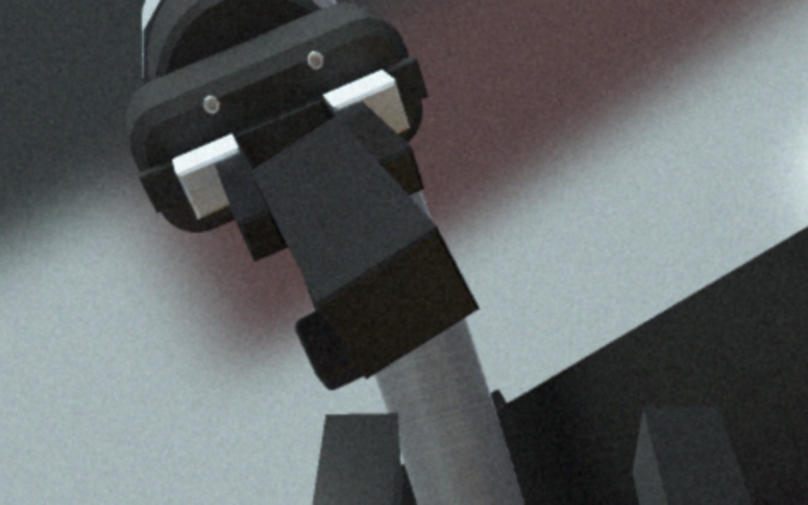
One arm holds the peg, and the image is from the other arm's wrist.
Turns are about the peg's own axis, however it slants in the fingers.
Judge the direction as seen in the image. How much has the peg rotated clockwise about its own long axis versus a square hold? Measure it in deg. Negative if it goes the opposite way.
-10
